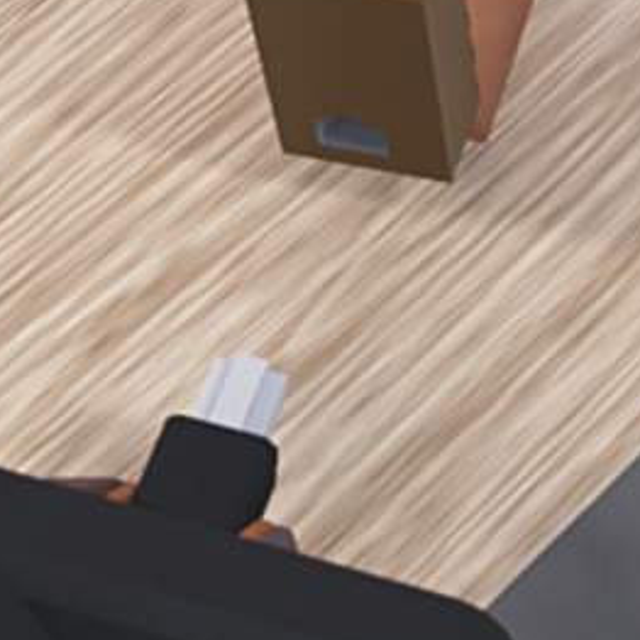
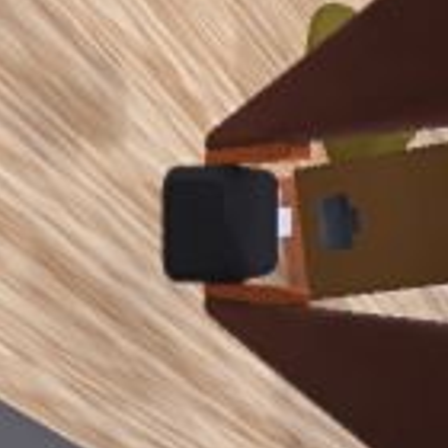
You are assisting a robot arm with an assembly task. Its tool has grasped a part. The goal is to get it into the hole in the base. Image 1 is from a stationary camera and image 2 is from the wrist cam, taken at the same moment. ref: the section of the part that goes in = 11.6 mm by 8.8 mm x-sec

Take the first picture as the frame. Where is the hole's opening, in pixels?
(351, 137)
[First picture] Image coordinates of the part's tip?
(251, 378)
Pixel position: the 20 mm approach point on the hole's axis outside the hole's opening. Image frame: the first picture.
(316, 234)
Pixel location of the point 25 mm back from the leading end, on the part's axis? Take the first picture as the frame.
(201, 500)
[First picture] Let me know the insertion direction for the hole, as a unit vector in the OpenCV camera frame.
[0.25, -0.80, 0.54]
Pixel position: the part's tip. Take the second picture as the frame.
(262, 221)
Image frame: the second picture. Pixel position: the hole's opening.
(335, 222)
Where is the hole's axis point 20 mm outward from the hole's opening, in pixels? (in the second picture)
(299, 223)
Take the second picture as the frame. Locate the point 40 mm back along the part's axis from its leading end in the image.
(198, 224)
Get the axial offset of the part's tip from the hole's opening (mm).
52 mm
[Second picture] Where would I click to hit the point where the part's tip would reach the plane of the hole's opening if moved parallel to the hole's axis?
(362, 219)
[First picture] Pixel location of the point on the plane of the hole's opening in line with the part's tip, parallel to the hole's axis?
(347, 114)
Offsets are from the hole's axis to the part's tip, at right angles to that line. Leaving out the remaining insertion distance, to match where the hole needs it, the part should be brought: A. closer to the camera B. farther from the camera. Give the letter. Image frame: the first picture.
B
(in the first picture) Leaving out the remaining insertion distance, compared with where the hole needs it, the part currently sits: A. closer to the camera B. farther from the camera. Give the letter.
A
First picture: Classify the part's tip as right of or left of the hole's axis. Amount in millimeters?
Left, 2 mm
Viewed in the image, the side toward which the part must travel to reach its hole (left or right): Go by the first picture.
Right
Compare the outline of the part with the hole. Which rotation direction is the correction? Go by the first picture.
Counterclockwise
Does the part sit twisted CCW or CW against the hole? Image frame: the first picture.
It sits twisted 8.2° CW.
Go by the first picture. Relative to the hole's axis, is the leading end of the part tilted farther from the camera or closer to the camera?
Farther
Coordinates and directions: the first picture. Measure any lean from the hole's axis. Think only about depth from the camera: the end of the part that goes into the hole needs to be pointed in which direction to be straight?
Toward the camera
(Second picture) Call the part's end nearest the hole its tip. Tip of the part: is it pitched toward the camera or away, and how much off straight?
Away, 11.7°
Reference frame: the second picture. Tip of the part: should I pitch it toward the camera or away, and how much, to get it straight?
Toward, 11.7°
